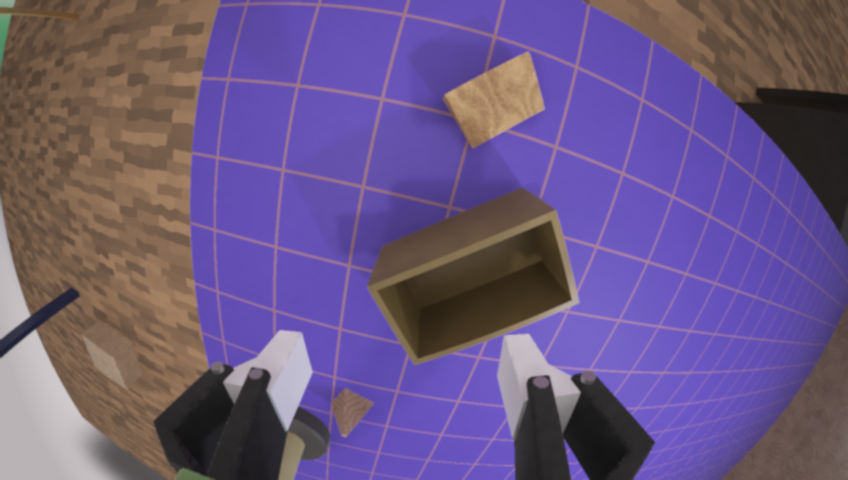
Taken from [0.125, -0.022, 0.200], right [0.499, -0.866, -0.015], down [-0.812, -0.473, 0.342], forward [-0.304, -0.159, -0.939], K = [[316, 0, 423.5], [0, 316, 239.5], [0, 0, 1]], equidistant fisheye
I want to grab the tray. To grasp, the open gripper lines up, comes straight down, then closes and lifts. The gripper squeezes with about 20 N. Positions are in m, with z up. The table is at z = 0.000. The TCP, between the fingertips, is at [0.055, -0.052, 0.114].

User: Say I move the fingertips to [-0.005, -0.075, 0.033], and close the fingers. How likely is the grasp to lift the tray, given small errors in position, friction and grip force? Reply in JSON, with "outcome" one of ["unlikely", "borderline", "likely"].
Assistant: {"outcome": "unlikely"}

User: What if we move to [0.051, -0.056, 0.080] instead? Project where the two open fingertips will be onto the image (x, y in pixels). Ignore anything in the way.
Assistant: [333, 316] and [487, 317]

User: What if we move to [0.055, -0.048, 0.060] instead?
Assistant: [333, 282] and [472, 283]

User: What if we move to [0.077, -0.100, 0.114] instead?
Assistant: [449, 368] and [619, 353]

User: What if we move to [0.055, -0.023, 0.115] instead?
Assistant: [238, 316] and [428, 326]

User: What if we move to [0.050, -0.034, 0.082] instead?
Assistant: [290, 298] and [445, 301]

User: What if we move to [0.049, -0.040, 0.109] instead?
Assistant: [277, 340] and [461, 347]

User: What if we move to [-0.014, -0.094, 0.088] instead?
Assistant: [353, 426] and [475, 428]

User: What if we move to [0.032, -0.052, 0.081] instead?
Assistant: [314, 340] and [459, 344]
